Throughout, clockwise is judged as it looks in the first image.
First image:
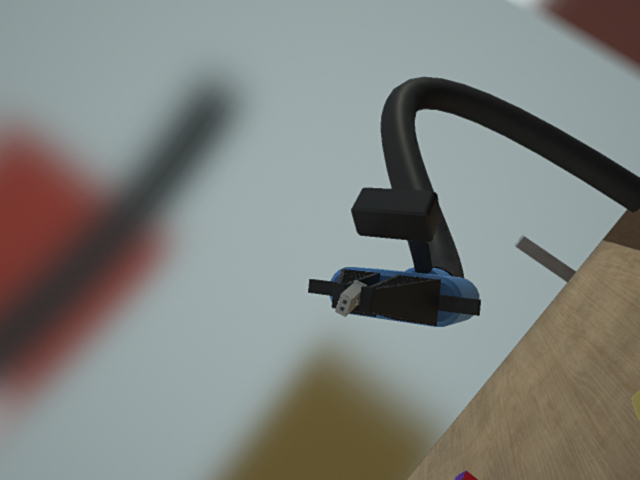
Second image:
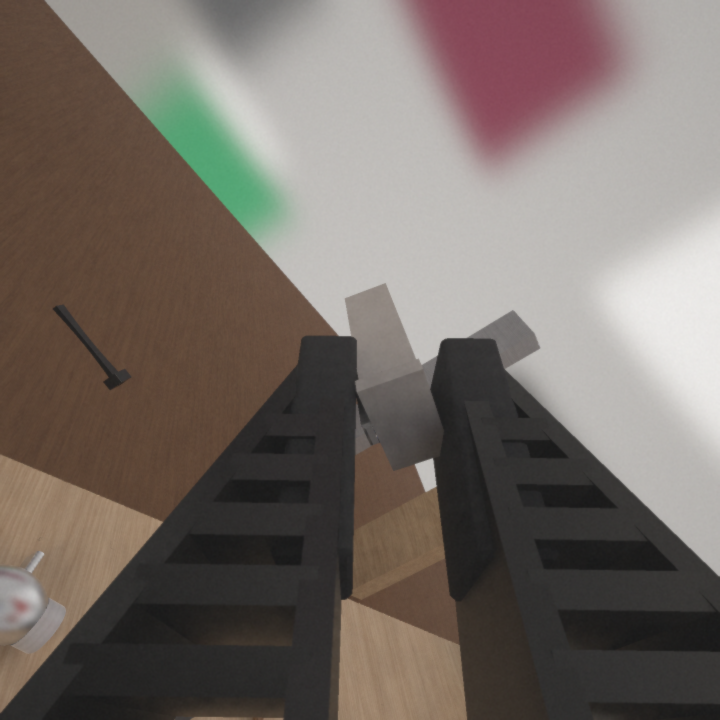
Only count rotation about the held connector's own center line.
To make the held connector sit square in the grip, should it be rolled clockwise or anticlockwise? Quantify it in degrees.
anticlockwise, 21°

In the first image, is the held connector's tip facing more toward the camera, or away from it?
toward
